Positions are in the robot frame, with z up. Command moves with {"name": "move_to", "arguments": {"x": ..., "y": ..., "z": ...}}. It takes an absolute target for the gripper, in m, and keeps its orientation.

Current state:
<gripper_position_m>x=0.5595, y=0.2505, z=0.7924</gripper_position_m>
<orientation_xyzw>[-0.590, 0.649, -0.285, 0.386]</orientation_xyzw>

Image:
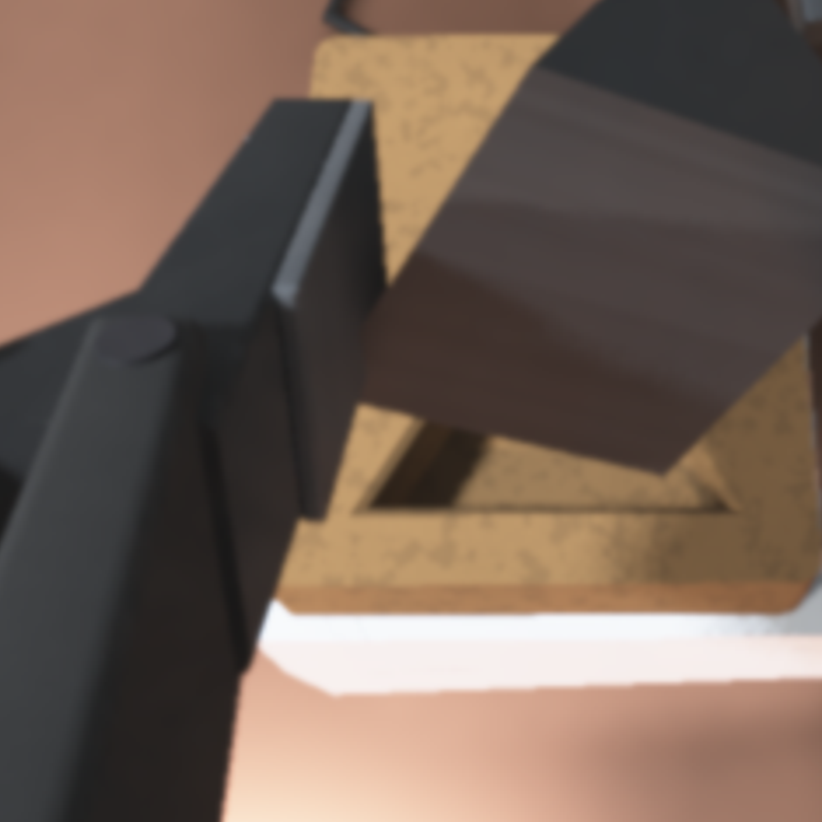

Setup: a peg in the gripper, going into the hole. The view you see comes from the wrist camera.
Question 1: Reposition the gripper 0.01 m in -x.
{"name": "move_to", "arguments": {"x": 0.5495, "y": 0.2505, "z": 0.7924}}
